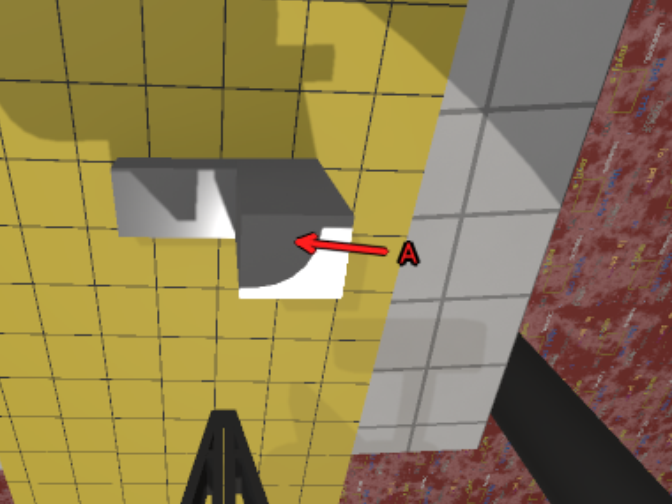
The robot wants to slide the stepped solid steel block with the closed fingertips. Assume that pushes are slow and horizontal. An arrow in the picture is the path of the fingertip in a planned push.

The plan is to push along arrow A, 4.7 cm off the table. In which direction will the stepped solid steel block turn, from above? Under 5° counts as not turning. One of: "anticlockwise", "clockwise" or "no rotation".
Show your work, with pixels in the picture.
The push goes from (384, 251) to (299, 242).
In the picture, it goes mostly left.
The center of mass is at (253, 214). Projected to the push's height, it's at (257, 236).
The push's line passes through the center of mass.
Pushing left, through the center of mass, slides it with almost no turn.
Answer: no rotation
